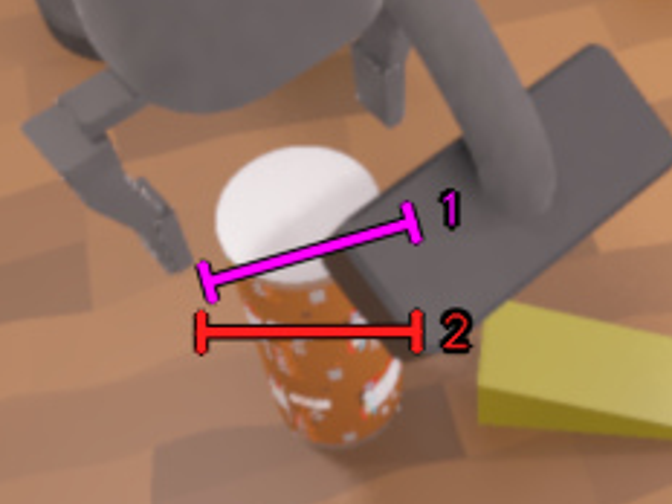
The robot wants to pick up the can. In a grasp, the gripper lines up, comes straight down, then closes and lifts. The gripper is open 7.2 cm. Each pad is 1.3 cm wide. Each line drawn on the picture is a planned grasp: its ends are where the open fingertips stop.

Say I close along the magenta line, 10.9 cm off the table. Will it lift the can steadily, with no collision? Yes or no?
Yes
